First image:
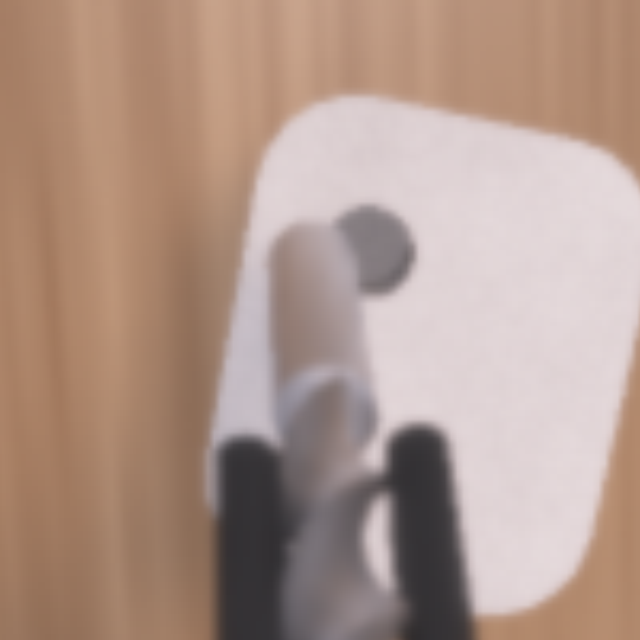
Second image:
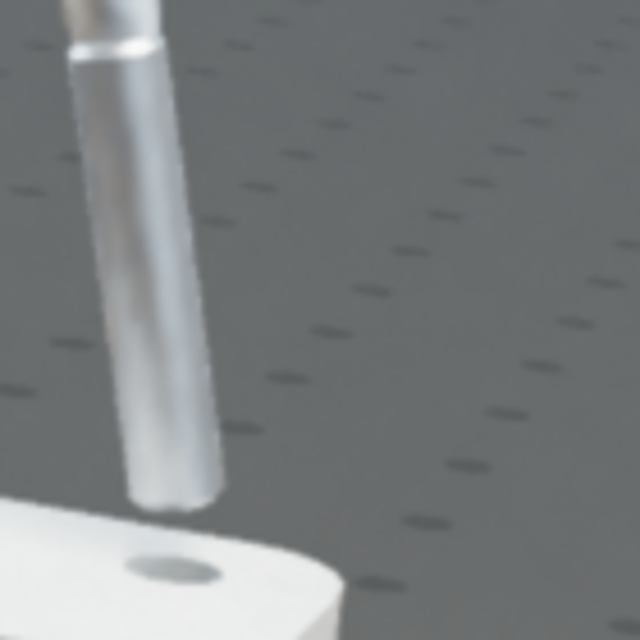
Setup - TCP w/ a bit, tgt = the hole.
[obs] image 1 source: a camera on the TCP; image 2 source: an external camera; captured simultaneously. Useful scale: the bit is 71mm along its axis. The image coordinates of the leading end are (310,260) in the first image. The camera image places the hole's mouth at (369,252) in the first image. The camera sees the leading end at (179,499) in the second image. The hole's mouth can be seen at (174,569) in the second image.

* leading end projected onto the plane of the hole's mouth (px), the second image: (173,551)
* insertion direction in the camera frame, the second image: [-0.11, 0.94, 0.32]
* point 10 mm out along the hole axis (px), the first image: (370,261)
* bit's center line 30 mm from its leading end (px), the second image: (118,68)
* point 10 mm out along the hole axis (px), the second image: (190,426)
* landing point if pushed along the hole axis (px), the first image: (311,257)
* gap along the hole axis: 4 mm
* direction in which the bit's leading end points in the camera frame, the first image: [-0.09, -0.49, 0.87]
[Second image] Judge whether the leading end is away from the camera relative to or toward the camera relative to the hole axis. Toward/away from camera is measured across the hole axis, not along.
away
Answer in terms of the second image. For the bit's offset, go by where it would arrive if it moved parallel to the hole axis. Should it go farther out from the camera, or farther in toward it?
Farther in toward the camera, 4 mm.
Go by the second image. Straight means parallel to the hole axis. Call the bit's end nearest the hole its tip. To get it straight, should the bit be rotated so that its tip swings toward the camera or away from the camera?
Toward the camera
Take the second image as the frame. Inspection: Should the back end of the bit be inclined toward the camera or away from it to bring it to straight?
The back end should be inclined 2° away from the camera.
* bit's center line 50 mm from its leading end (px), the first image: (339,547)
